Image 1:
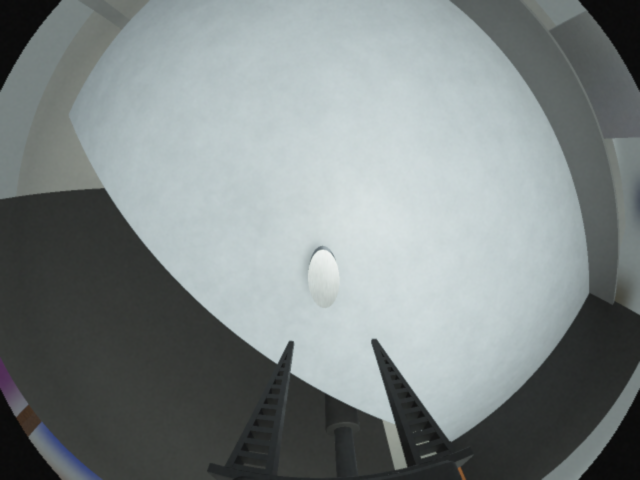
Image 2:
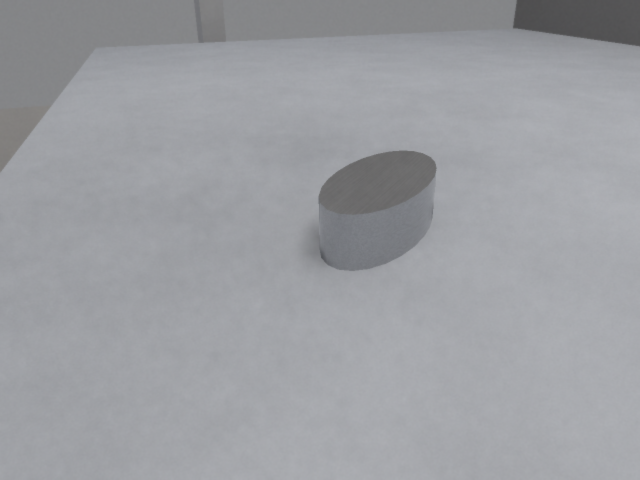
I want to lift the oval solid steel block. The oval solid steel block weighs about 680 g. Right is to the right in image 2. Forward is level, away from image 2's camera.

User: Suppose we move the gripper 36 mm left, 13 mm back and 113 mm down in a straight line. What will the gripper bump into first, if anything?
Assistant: Nothing
